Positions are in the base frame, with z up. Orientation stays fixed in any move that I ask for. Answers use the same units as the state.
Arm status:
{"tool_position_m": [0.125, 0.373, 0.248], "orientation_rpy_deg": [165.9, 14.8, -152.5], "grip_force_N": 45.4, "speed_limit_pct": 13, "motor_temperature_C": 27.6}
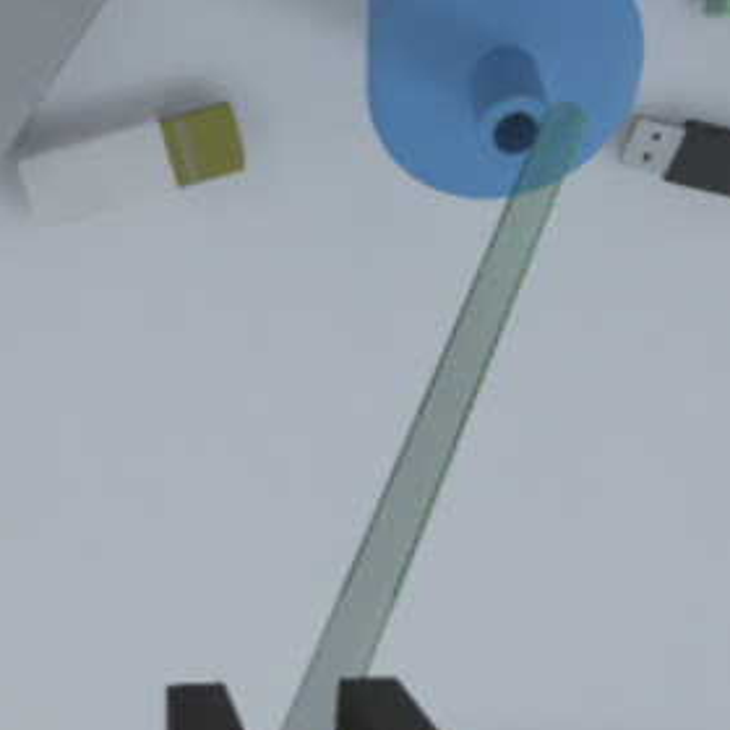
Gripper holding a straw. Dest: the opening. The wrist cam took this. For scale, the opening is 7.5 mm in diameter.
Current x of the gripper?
0.125
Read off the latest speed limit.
13%
